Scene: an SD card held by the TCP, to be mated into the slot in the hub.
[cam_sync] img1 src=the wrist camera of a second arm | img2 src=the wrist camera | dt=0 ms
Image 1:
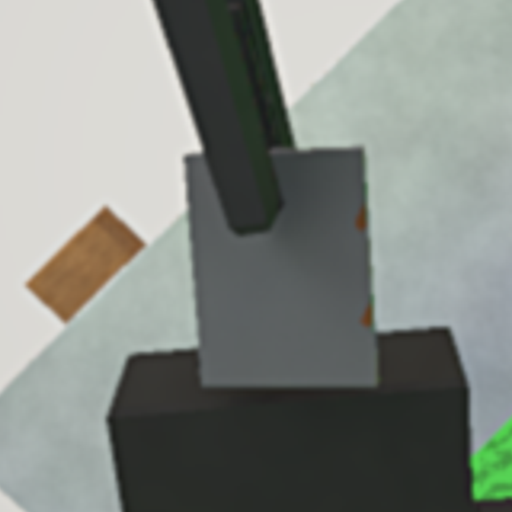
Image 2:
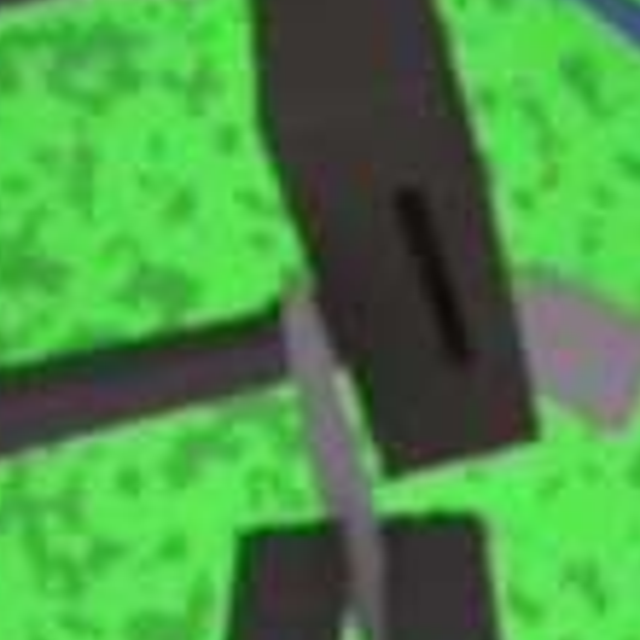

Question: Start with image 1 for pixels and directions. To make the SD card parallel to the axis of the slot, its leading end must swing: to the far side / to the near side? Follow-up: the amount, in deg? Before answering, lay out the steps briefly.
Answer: If it were straight, the SD card would be seen about 60° from end-on
It's seen about 70° from end-on
Its rear end leans 70 - 60 = 10° to the far side, so its leading end points to the near side
Answer: Far side, 10°

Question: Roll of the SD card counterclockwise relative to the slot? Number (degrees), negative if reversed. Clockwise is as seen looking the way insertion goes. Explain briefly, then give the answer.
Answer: Across its leading end, its midline runs from [204, 384] to [377, 384]
Matched to the slot, that would run from [200, 390] to [378, 378]
So it's rolled about 11° clockwise
Answer: -11

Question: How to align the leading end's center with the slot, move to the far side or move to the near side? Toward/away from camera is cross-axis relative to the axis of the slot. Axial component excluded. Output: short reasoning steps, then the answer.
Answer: Image 1: leading end at [289, 384], slot at [280, 355]
Image 2: leading end at [300, 357], slot at [436, 283]
Let g be the gap along the axis, d the offset away from image 1's camera, and s the offset to the right in image 1
s ≈ 0.8 mm
In image 1 it looks -4.0 mm out along the axis: 0.88 g + 0.47 d = -4.0
In image 2 it looks -14.6 mm across the axis (right is positive): 0.98 d + 0.18 s = -14.6
Solving: g = 3.5 mm, d = -15.0 mm
Answer: Far side
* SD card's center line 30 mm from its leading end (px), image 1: [274, 165]
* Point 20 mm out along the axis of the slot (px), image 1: [268, 231]
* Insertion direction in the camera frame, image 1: [0.07, 0.95, 0.30]
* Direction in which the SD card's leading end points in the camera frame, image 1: [0.06, 0.99, 0.14]
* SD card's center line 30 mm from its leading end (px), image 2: [371, 590]
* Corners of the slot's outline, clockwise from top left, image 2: [392, 195], [420, 187], [477, 366], [450, 373]
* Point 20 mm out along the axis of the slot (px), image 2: [459, 430]
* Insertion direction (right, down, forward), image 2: [-0.12, -0.49, 0.87]
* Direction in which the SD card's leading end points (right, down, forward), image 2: [-0.28, -0.45, 0.85]
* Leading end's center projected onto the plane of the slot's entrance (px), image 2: [299, 333]
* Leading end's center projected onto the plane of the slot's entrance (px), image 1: [291, 406]

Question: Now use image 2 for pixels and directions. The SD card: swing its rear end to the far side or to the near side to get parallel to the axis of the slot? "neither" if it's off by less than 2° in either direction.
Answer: neither
